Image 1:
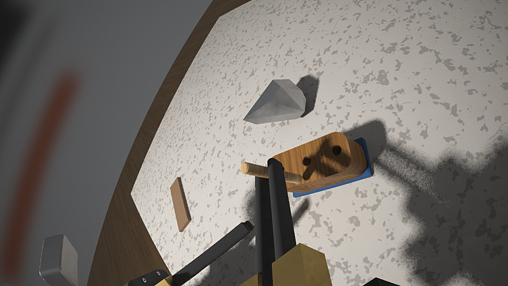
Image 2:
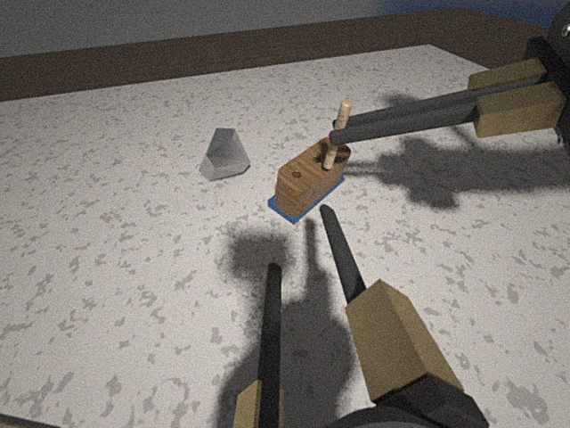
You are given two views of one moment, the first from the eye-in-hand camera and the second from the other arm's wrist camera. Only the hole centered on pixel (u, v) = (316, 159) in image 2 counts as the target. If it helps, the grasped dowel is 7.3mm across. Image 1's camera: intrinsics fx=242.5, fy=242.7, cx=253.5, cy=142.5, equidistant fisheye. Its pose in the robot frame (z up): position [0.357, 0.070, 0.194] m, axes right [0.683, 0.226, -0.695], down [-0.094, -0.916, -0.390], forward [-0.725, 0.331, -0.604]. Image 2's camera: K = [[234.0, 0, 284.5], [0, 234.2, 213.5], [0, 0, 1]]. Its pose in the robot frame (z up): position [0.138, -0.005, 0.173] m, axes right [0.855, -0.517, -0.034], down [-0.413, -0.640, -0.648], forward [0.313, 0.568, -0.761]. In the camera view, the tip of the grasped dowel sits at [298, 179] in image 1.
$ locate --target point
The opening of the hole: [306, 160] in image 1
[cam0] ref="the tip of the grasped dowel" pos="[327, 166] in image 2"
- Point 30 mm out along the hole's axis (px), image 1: [284, 154]
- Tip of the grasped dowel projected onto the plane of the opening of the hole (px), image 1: [303, 180]
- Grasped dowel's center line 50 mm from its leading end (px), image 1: [252, 169]
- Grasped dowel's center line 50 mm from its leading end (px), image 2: [344, 112]
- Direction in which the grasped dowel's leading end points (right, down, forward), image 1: [0.71, 0.23, 0.66]
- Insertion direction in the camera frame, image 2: [-0.11, 0.54, 0.84]
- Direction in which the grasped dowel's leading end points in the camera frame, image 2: [-0.07, 0.53, 0.84]
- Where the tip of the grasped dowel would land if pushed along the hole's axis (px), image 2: [325, 171]
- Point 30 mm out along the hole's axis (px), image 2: [325, 131]
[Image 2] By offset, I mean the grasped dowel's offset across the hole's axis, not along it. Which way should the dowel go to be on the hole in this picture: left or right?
left
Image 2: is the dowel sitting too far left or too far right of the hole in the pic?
too far right
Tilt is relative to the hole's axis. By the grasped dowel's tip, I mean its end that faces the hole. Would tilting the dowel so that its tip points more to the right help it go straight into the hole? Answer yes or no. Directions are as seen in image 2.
no
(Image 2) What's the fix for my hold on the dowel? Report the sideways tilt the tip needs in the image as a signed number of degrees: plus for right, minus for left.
-2°
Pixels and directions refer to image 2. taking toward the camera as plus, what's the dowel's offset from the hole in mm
+11.4 mm
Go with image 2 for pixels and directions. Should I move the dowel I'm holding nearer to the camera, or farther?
I should move it farther.
